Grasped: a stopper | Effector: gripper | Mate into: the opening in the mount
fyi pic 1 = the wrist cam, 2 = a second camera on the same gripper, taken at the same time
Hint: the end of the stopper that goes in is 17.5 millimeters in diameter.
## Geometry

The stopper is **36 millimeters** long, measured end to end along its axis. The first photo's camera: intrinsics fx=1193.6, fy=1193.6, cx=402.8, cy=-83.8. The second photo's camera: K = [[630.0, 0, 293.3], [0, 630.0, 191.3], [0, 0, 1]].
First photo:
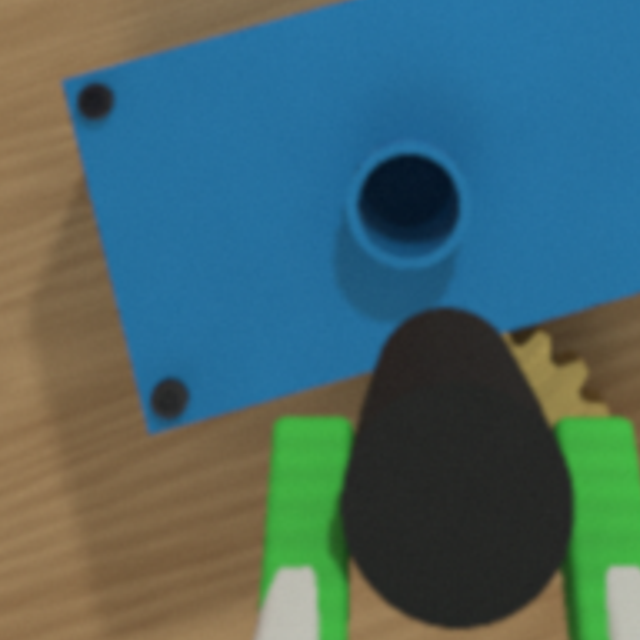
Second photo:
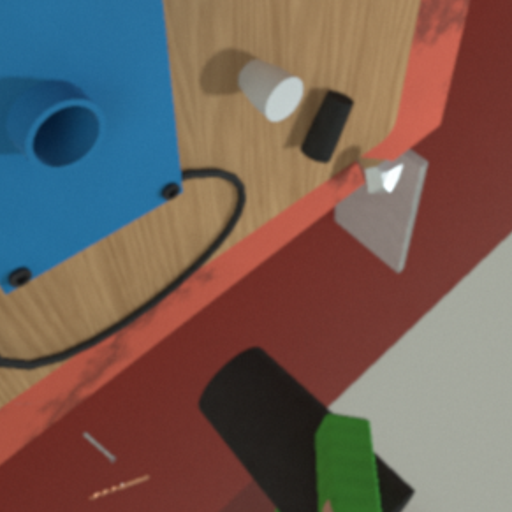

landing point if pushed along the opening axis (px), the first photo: [428, 257]

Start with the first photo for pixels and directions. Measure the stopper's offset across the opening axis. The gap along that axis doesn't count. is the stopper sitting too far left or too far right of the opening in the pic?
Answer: too far right
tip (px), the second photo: [231, 379]
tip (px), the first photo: [446, 381]
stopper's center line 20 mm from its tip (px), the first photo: [451, 439]

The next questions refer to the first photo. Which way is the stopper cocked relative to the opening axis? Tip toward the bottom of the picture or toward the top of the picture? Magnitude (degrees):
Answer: down, 1 degree
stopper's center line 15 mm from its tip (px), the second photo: [286, 438]
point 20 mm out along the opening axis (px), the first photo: [410, 222]
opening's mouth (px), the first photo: [408, 205]

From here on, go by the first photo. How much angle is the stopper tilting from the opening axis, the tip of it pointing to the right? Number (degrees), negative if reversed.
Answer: +1
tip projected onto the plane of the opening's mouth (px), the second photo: [33, 156]
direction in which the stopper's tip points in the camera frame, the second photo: [-0.69, -0.56, 0.46]

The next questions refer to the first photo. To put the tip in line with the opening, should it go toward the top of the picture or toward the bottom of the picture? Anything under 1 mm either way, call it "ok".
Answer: up
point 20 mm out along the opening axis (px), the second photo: [111, 182]
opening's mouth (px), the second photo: [67, 137]
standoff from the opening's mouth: 76.4 mm
